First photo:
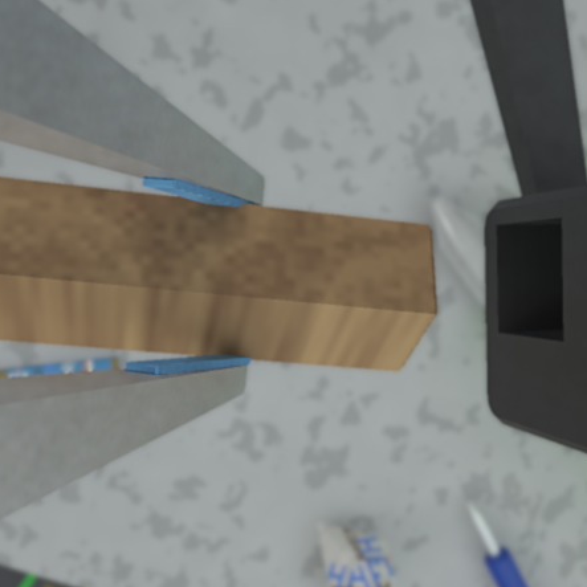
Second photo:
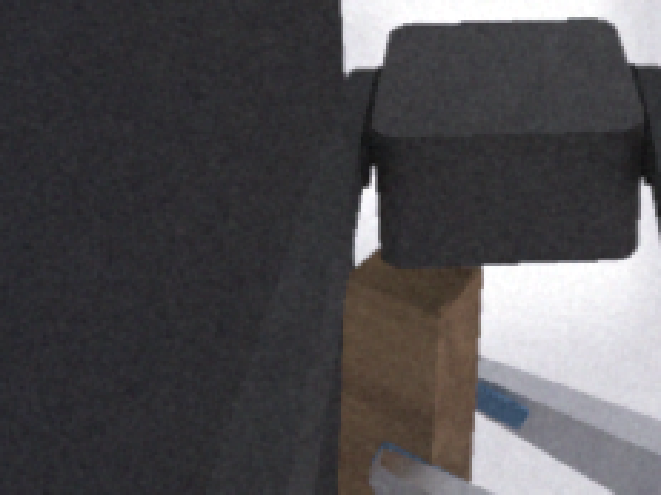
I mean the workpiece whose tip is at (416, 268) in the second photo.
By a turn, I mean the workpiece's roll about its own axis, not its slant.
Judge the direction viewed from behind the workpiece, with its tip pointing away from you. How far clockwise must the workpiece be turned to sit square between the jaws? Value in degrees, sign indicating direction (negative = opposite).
30
